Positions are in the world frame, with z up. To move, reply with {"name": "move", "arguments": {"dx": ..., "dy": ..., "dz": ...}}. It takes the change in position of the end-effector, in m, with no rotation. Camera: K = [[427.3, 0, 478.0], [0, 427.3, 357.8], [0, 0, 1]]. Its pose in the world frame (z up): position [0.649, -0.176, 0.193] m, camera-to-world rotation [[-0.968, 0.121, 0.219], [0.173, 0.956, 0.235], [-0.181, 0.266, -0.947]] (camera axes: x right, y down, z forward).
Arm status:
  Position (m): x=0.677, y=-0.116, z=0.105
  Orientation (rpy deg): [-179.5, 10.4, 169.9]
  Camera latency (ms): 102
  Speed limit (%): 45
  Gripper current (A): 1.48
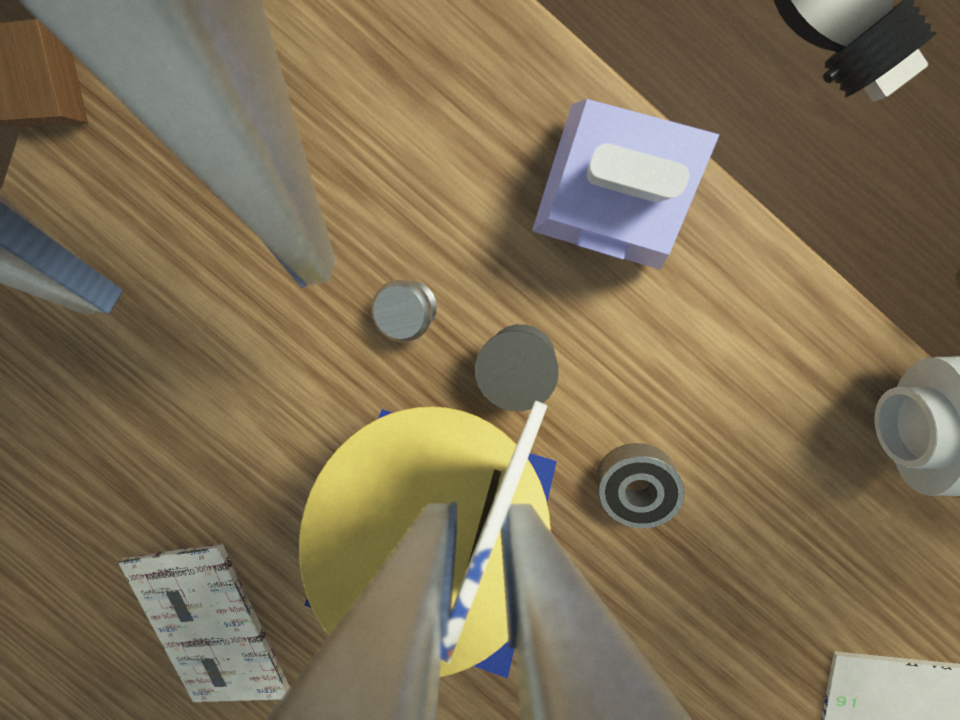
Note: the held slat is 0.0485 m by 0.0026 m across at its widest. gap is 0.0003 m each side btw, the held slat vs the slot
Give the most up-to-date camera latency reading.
102 ms
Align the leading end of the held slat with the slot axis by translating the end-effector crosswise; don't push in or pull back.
{"name": "move", "arguments": {"dx": 0.003, "dy": 0.002, "dz": 0.002}}
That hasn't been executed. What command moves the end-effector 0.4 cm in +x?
{"name": "move", "arguments": {"dx": 0.004, "dy": 0.000, "dz": 0.000}}
